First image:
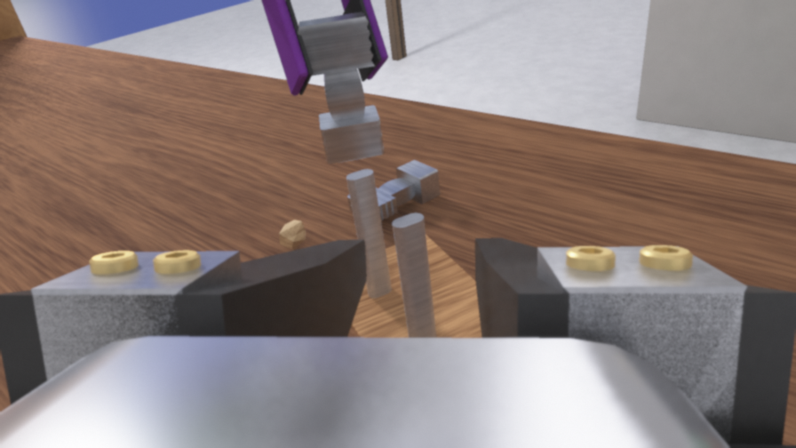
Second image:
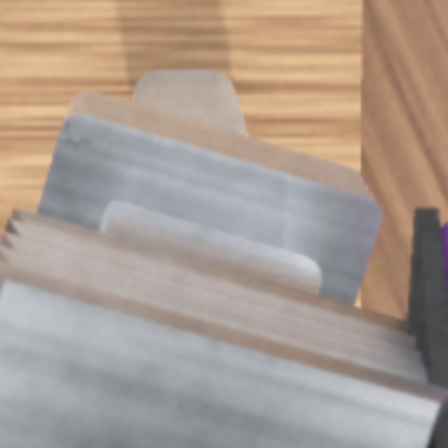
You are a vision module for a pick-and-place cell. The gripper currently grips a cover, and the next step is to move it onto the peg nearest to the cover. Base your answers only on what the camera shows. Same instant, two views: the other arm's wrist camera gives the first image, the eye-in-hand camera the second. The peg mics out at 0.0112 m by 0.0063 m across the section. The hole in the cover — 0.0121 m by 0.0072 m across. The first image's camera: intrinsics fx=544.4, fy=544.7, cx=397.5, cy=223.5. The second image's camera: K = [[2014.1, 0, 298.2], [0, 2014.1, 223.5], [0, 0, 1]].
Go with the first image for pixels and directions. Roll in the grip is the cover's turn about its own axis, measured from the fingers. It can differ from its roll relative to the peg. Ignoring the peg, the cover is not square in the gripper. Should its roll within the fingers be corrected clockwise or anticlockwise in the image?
Anticlockwise

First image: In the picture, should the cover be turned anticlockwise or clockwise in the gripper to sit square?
anticlockwise

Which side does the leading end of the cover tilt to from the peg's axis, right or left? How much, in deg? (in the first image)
0 degrees

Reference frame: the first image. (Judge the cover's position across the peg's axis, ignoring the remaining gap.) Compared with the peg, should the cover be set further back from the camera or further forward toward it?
Further forward

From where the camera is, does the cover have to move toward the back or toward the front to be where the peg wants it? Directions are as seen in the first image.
front

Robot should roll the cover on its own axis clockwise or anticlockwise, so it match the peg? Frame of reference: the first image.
anticlockwise

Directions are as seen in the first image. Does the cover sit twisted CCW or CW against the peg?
It sits twisted 17° CW.

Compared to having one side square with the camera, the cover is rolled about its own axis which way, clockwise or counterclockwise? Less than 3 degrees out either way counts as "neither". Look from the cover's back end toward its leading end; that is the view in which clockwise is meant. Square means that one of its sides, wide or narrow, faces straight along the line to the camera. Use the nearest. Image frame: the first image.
neither

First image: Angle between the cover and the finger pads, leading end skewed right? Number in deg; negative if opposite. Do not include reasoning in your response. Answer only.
2

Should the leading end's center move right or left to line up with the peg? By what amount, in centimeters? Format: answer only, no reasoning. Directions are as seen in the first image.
right, 0.1 cm
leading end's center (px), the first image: (354, 150)
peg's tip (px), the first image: (359, 174)
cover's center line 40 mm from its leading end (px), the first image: (336, 47)
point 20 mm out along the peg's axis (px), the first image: (351, 127)
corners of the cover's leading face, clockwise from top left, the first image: (325, 147), (379, 137), (385, 154), (327, 164)
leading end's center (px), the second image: (188, 240)
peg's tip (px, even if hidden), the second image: (190, 189)
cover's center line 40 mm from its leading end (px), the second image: (196, 378)
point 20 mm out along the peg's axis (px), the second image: (193, 236)
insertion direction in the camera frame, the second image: [-0.06, -0.18, 0.98]
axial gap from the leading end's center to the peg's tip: 0.9 cm
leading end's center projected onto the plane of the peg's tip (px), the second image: (187, 218)
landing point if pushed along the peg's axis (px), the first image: (358, 172)

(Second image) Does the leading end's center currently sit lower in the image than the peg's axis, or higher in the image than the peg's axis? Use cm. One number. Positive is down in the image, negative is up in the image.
0.2

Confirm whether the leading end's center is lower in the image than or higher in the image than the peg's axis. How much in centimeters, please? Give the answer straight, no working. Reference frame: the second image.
lower, 0.2 cm
